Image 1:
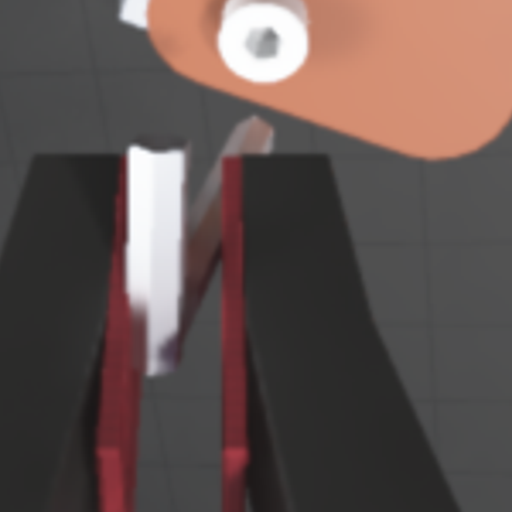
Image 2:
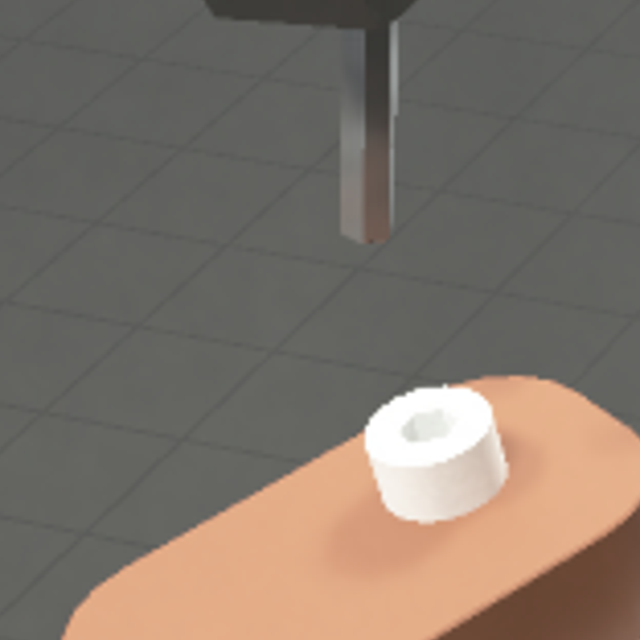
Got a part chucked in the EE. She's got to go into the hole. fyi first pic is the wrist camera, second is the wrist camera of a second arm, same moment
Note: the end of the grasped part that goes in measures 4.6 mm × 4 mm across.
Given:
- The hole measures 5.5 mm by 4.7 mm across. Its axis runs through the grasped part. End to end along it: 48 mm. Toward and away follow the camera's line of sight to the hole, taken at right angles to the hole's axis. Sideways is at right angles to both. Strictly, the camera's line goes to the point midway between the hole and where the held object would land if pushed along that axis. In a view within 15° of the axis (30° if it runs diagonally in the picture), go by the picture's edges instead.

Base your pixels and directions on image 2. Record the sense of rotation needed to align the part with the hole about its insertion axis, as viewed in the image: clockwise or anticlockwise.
clockwise
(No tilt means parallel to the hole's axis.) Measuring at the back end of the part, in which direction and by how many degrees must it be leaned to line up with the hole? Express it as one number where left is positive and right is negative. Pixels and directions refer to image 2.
+14°
